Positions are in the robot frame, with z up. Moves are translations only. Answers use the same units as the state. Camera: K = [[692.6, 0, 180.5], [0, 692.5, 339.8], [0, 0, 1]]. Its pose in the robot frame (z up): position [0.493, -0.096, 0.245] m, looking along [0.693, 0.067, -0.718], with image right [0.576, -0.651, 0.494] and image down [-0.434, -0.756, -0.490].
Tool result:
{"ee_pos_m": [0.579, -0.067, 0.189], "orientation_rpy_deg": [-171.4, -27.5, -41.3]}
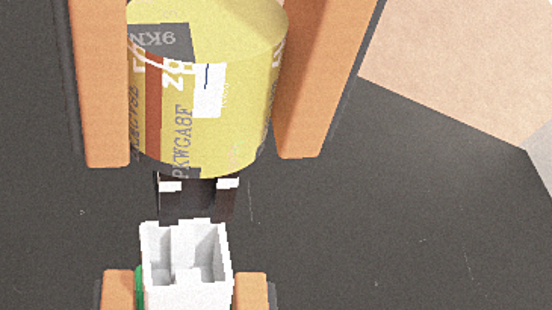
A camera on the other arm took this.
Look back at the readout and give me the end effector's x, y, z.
[0.579, -0.067, 0.189]

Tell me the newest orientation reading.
[-171.4, -27.5, -41.3]

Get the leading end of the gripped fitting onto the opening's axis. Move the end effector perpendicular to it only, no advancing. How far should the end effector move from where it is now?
[-0.002, -0.002, 0.000]

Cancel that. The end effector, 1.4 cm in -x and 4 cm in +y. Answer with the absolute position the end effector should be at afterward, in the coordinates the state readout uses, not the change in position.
[0.565, -0.027, 0.189]
